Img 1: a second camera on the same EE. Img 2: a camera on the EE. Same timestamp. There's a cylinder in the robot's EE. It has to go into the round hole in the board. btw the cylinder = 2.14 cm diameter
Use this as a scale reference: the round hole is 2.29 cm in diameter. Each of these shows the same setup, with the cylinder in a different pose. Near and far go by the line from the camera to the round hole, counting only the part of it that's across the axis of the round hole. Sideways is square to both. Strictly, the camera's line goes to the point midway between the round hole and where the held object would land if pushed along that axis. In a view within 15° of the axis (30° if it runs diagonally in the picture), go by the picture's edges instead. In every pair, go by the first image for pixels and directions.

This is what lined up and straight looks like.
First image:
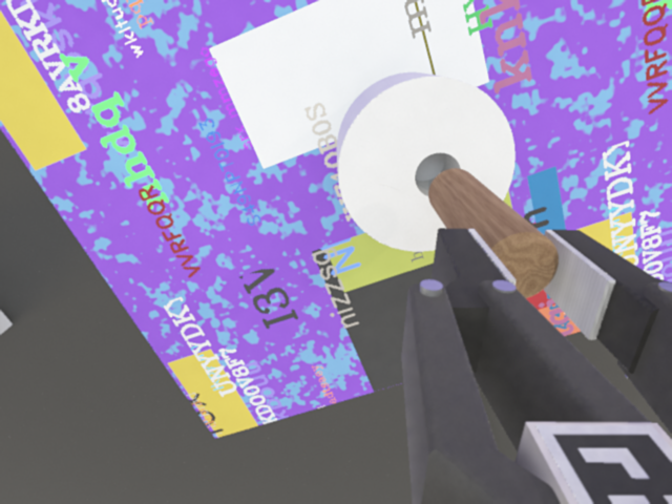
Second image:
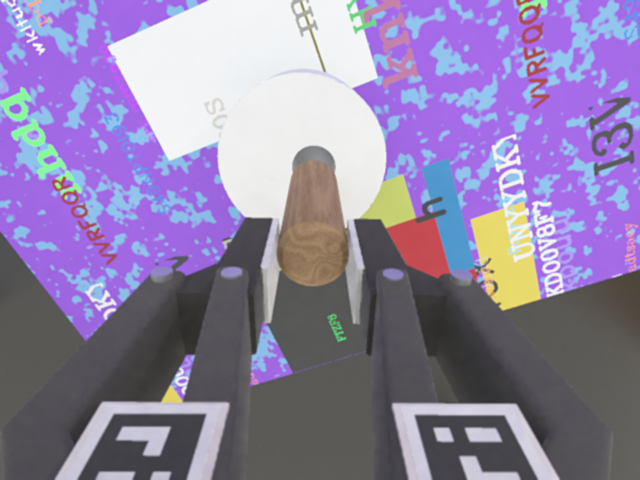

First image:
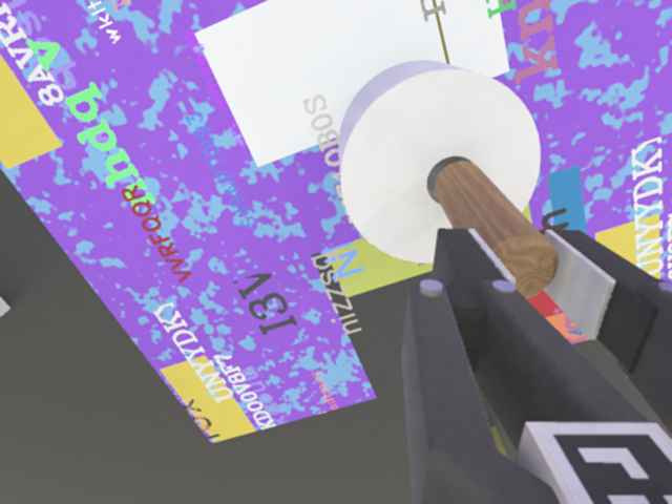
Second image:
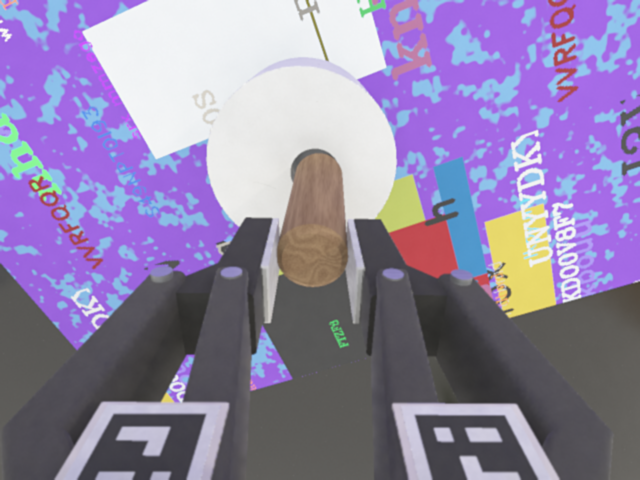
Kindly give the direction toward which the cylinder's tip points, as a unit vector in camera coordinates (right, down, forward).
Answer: [0.03, -0.47, 0.88]

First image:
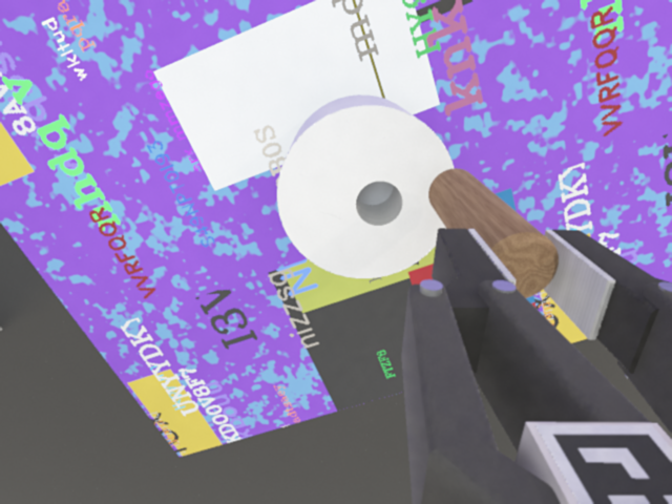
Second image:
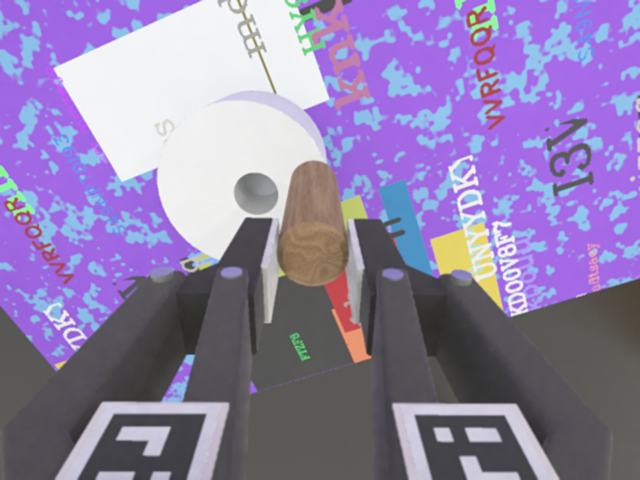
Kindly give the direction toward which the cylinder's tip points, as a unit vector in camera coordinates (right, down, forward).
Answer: [-0.01, -0.42, 0.91]

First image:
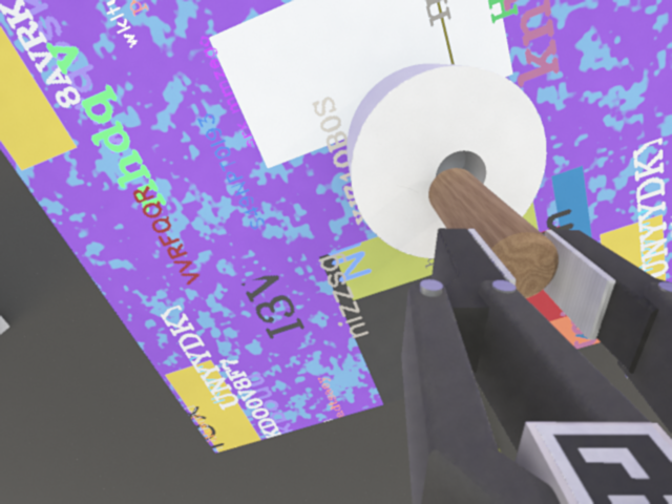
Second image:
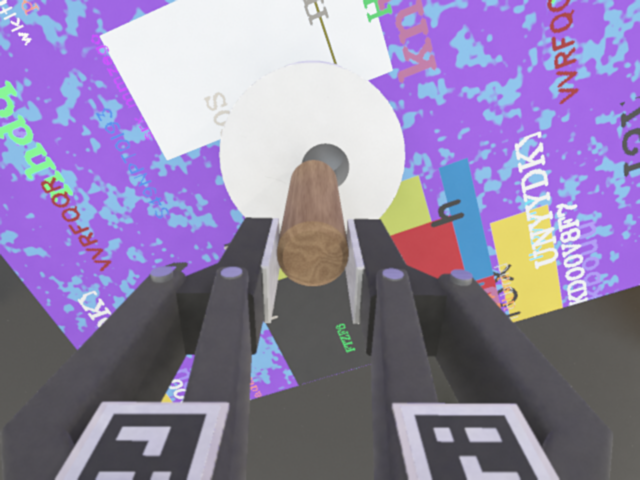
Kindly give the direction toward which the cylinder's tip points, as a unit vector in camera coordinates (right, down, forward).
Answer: [-0.01, -0.42, 0.91]

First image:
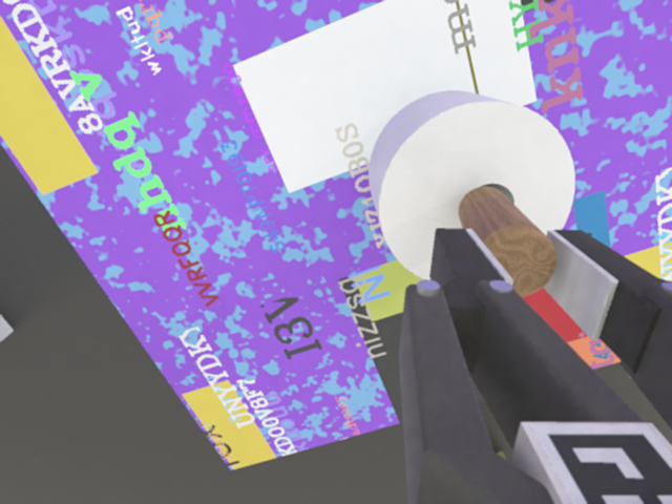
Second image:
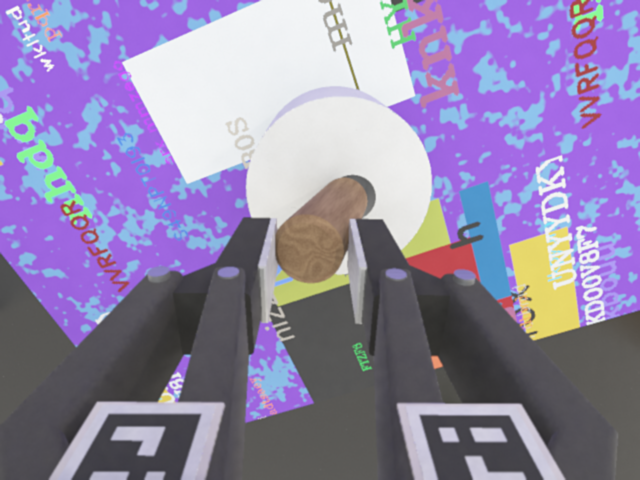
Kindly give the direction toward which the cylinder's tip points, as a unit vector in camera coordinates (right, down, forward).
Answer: [0.20, -0.29, 0.93]
